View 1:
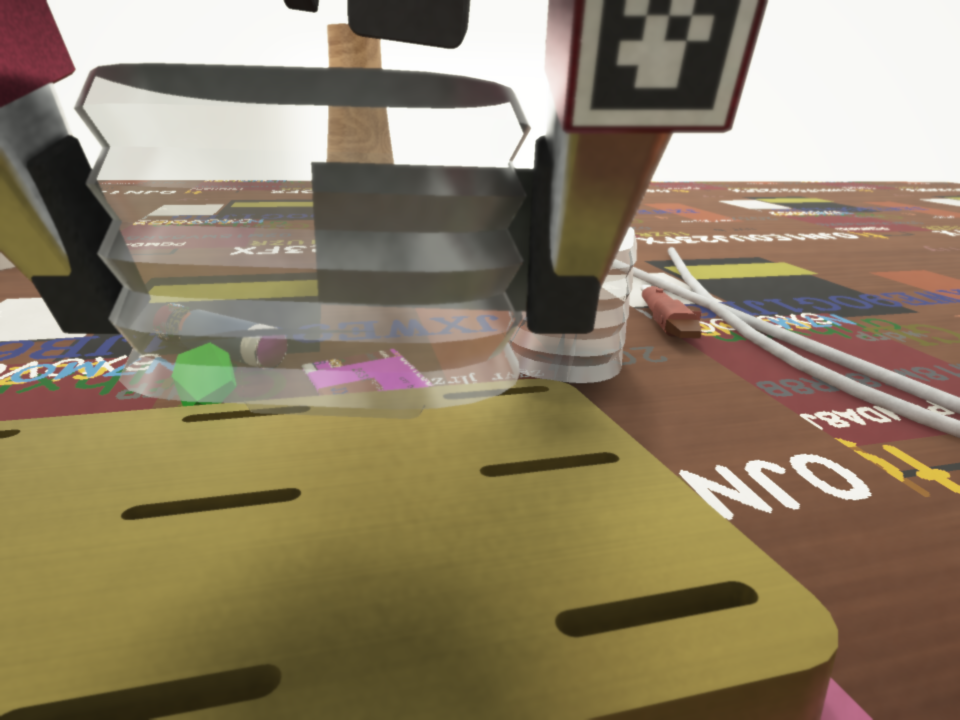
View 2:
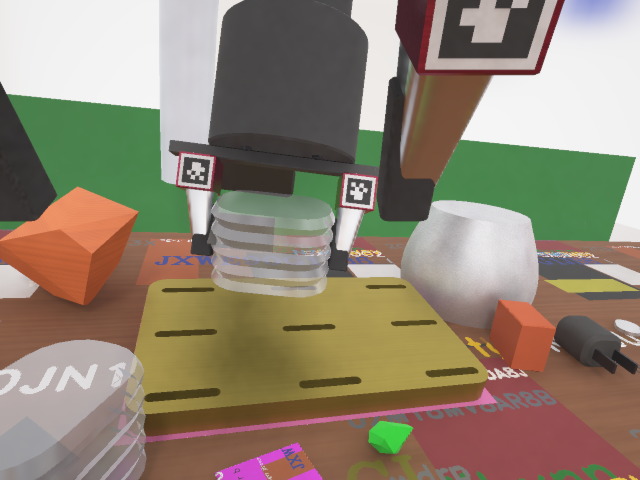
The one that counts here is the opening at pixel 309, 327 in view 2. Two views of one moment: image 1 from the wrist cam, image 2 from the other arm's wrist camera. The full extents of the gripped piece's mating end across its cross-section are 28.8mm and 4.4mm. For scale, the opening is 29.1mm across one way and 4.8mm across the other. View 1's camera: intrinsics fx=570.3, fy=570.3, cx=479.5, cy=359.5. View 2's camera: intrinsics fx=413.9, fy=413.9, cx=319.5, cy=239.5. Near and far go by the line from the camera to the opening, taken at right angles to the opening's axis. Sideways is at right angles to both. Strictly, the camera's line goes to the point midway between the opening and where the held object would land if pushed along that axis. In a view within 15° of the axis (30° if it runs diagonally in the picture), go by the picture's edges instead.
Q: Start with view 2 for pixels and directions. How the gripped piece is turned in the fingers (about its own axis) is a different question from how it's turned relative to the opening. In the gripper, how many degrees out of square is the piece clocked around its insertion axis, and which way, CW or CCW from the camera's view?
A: 1.9° CW
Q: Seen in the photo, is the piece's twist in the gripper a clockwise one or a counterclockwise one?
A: It's a clockwise twist.
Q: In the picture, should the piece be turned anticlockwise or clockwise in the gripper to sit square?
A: anticlockwise
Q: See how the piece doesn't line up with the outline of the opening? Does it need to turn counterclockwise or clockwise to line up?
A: counterclockwise
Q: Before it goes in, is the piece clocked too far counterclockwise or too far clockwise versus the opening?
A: clockwise
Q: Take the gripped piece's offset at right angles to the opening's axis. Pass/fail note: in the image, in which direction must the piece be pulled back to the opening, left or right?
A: Right
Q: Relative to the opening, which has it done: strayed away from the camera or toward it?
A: away
